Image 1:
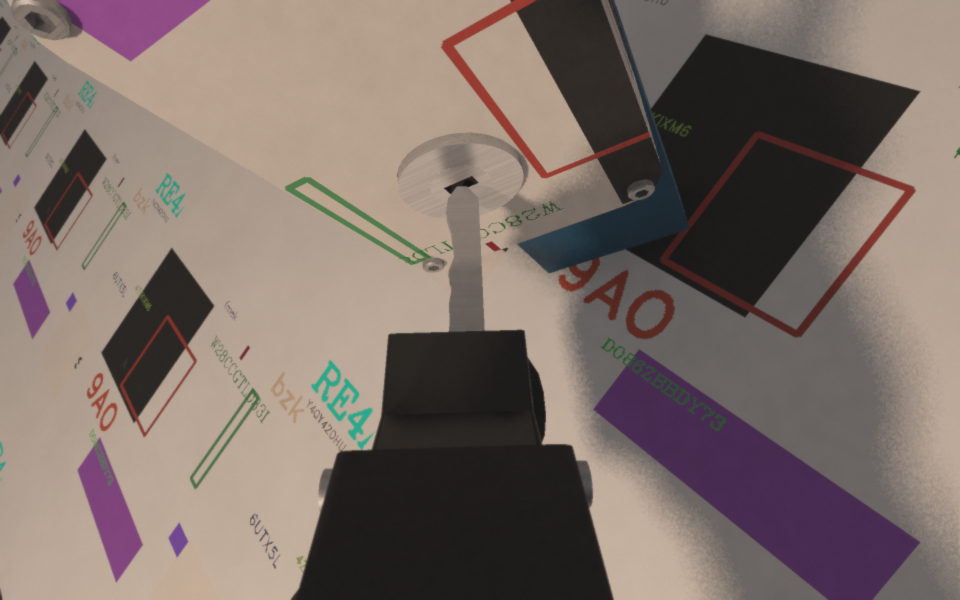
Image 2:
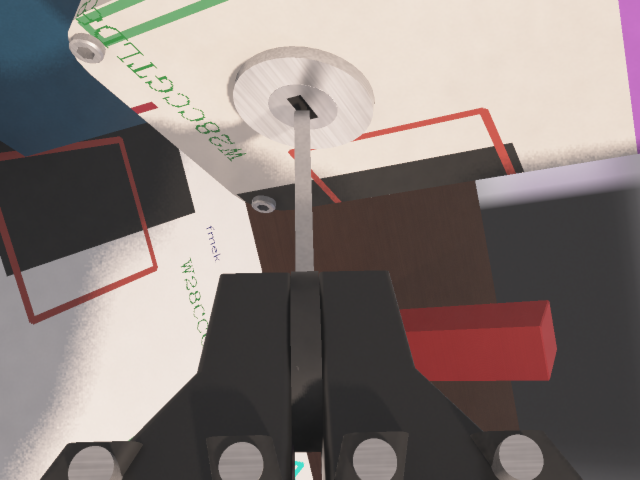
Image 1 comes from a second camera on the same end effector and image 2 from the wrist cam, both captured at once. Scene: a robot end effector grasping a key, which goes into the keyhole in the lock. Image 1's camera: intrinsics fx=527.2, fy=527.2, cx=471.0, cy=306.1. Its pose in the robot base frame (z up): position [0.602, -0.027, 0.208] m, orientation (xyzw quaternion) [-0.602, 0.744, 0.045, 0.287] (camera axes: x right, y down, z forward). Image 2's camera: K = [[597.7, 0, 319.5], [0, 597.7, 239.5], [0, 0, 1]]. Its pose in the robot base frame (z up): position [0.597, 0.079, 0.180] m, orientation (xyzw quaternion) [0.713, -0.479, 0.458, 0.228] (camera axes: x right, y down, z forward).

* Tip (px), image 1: (461, 191)
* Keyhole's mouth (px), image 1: (461, 185)
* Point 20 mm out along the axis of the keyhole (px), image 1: (472, 277)
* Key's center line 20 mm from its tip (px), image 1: (464, 276)
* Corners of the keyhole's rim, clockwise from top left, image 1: (443, 187), (472, 175), (479, 182), (450, 194)
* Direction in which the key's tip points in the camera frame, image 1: [-0.03, -0.86, 0.51]
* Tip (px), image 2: (301, 114)
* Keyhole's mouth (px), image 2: (302, 108)
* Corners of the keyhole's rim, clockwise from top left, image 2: (286, 98), (300, 94), (318, 117), (304, 120)
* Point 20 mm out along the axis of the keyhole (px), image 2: (286, 207)
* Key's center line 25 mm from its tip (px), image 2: (304, 238)
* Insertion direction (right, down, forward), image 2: [0.12, -0.89, 0.43]
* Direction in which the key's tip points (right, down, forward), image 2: [-0.03, -0.86, 0.51]
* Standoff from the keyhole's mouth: 0.14 cm
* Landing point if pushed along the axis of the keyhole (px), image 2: (302, 108)
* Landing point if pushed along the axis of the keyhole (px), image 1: (461, 185)

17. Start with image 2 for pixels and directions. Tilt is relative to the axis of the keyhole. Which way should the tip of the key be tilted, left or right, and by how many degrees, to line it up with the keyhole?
Right, 8 degrees

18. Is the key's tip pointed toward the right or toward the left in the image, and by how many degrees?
Toward the left, 8°

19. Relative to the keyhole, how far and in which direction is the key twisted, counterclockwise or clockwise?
It's twisted 29° clockwise.

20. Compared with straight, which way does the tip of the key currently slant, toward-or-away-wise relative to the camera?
Away from the camera
